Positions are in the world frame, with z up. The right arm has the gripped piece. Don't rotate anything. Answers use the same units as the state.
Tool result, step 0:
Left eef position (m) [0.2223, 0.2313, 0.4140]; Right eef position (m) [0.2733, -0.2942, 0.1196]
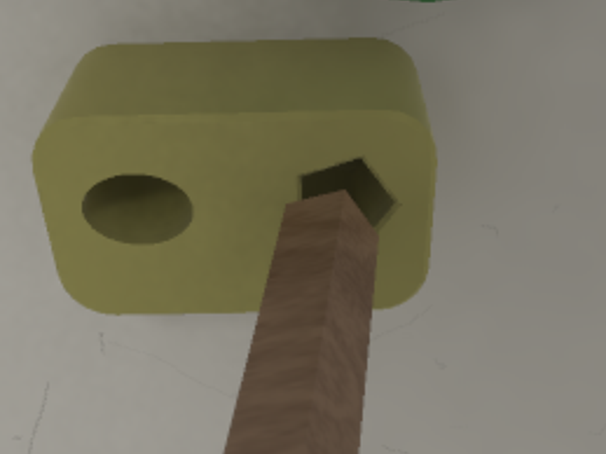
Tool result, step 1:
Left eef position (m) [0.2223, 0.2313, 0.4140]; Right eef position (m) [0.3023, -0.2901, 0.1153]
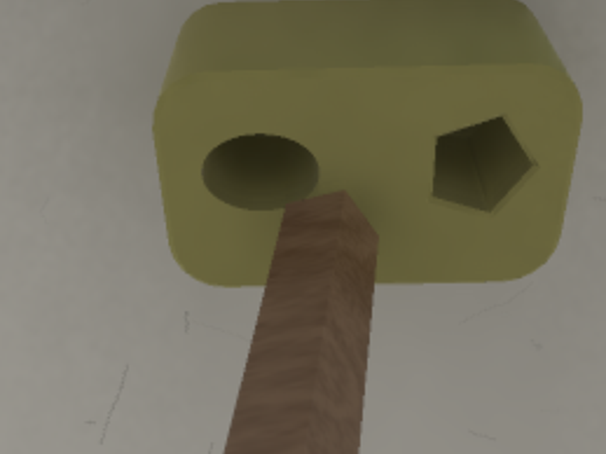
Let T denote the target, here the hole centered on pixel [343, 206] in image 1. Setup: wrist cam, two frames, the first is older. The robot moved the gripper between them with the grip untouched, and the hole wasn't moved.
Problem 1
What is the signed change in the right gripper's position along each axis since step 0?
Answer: [0.0290, 0.0041, -0.0043]
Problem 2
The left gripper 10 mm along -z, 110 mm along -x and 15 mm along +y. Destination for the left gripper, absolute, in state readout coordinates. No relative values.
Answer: [0.1123, 0.2463, 0.4040]
